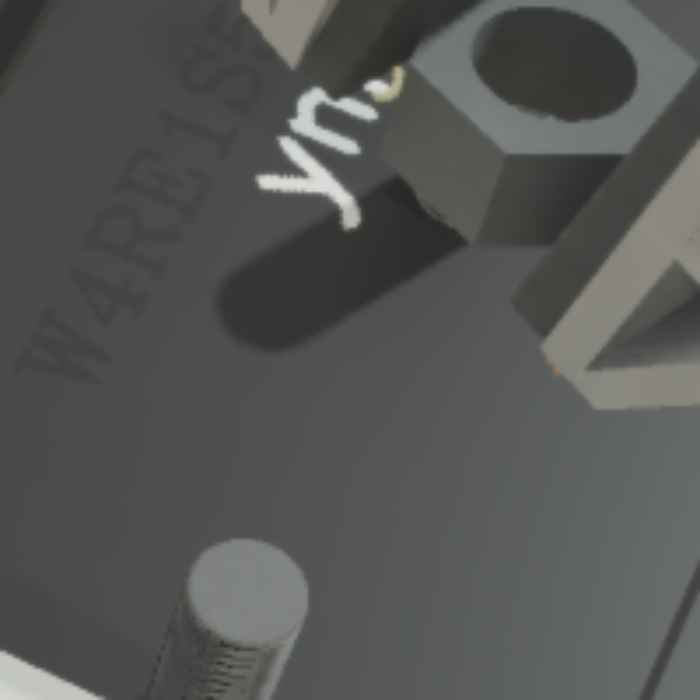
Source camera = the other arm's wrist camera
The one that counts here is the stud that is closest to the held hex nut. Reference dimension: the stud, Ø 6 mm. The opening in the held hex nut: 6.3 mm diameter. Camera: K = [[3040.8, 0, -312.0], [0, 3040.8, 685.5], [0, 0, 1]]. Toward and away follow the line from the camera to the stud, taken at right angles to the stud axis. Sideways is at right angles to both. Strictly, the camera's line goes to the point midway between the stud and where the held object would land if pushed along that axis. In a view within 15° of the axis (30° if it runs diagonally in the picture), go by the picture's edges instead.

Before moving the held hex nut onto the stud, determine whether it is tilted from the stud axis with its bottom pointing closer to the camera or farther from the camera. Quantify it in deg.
closer, 11°
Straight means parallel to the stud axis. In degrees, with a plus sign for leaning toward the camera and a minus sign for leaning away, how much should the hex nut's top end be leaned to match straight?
+11°
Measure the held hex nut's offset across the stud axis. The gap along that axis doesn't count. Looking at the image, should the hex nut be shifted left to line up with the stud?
Yes
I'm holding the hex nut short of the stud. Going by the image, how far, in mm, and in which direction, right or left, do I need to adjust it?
3 mm, left
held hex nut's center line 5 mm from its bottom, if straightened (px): (552, 84)
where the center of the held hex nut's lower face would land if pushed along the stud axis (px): (354, 523)
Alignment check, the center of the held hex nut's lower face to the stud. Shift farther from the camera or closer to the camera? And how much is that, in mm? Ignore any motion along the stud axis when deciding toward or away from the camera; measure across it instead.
closer, 6 mm
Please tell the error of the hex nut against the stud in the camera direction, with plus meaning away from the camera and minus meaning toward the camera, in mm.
+6 mm
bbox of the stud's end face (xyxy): [186, 537, 309, 645]
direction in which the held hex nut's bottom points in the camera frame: [-0.05, 0.58, 0.81]
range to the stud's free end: 14.6 cm
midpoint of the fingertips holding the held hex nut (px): (526, 136)
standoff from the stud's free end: 30 mm
